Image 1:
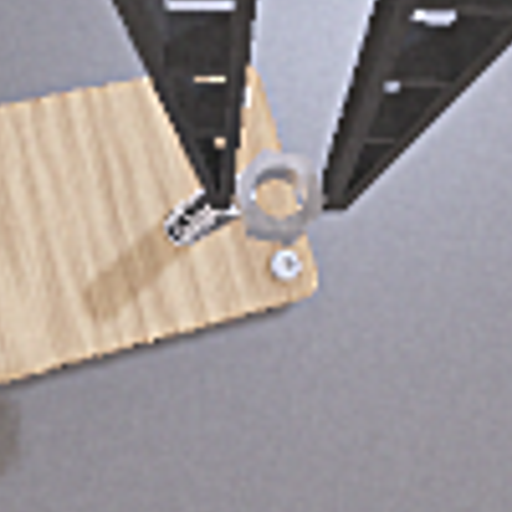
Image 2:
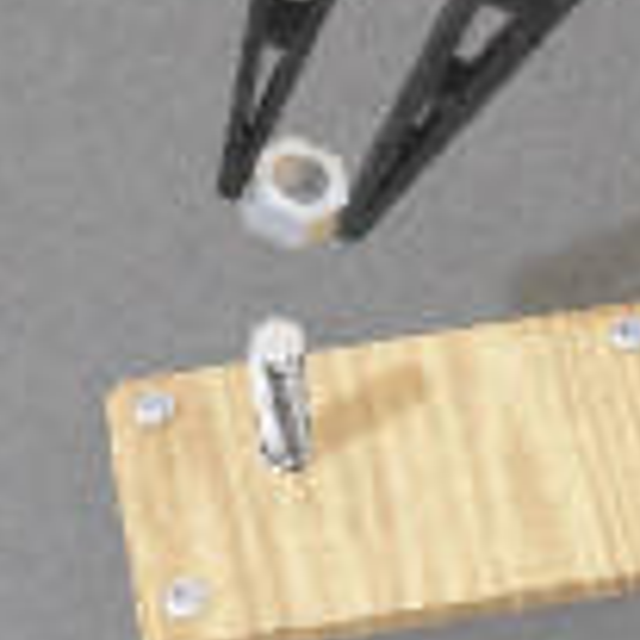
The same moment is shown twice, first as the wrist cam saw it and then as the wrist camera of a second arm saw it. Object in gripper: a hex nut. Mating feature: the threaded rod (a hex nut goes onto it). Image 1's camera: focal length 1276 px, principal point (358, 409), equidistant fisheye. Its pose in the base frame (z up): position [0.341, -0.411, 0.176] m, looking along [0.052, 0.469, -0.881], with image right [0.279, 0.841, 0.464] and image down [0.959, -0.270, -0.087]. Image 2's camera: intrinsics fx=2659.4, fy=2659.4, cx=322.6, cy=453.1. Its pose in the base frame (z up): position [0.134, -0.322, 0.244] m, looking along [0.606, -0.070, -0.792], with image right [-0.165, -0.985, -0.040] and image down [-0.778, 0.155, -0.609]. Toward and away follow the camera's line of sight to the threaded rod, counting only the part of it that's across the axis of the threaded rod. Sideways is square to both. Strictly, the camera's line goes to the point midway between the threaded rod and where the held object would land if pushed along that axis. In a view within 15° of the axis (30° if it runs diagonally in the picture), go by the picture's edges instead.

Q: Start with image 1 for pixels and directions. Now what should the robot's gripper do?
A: Swing the hex nut's tail end 14.0° toward the bottom of the picture and 15.1° away from the viewer, pivoting on its leading end. Shift the hex nut 3.8 mm toward the top of the picture and 3.8 mm away from the viewer. Then slide it straight on.
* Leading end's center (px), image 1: (276, 204)
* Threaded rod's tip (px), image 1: (236, 193)
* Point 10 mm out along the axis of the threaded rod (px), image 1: (266, 174)
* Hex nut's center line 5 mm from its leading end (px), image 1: (279, 191)
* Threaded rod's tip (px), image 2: (277, 338)
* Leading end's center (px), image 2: (286, 206)
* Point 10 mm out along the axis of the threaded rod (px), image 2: (272, 277)
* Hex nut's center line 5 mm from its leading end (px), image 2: (300, 179)
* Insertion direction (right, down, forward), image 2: [0.04, 0.61, 0.79]
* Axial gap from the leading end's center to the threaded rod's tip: 15.2 mm
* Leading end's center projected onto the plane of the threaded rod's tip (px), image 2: (293, 302)
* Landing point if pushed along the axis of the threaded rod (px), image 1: (228, 231)
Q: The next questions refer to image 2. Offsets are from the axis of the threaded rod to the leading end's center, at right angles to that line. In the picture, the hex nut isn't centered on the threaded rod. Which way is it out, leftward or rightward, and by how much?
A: Rightward, 2.1 mm
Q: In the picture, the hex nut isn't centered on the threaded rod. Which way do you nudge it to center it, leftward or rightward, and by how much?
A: Leftward, 2.1 mm
